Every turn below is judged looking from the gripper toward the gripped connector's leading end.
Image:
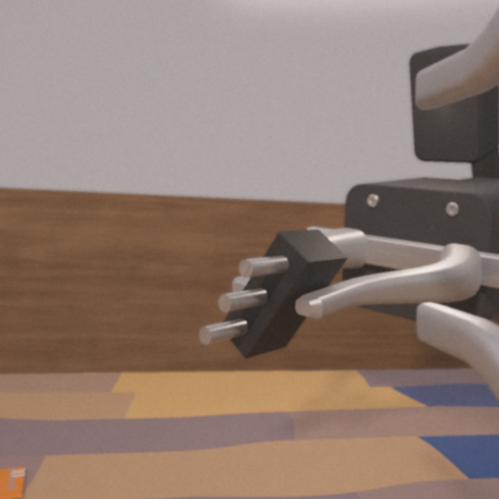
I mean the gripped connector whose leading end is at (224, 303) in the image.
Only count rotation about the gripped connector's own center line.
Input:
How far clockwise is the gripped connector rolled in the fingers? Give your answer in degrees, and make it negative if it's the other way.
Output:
-32
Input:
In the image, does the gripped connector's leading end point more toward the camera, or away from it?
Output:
toward
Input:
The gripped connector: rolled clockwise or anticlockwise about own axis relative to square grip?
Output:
anticlockwise
